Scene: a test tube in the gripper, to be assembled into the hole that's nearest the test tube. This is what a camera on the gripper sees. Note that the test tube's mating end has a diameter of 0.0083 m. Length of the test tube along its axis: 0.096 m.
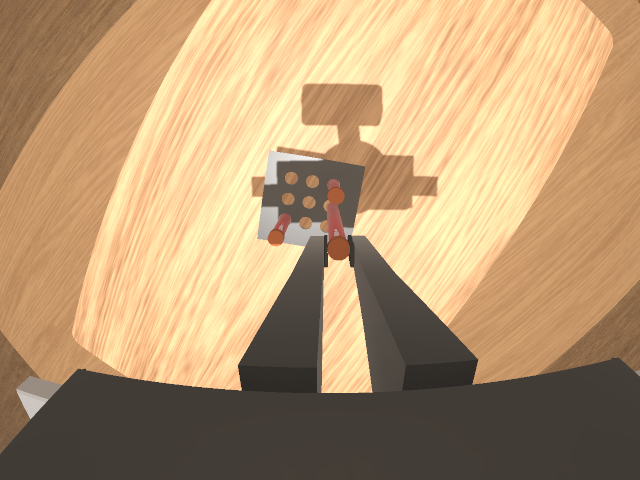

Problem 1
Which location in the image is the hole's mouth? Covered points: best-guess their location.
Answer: (330, 206)
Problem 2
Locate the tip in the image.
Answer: (332, 207)
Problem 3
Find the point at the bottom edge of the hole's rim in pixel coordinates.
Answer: (329, 212)
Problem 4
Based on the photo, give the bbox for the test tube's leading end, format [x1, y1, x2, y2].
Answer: [327, 202, 337, 213]
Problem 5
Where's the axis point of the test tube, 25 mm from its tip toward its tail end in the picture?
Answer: (333, 215)
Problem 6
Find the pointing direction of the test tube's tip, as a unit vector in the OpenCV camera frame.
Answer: [0.00, -0.28, 0.96]
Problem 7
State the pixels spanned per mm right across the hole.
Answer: 1.3
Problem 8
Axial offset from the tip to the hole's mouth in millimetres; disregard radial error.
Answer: Unclear when looking along the axis: roughly 2 to 30 mm. A look from the side would help.
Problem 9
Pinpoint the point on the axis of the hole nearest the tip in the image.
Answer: (330, 210)
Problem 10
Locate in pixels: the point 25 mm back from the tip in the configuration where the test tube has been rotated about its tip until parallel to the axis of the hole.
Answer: (333, 215)
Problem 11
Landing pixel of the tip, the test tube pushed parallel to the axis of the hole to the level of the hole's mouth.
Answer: (331, 203)
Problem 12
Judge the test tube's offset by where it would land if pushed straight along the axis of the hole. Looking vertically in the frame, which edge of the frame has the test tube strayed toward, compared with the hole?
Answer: The top edge
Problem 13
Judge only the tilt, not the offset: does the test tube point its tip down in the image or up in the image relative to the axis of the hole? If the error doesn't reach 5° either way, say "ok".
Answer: ok
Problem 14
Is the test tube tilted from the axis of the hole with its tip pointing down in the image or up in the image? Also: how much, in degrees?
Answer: up, 0.4°
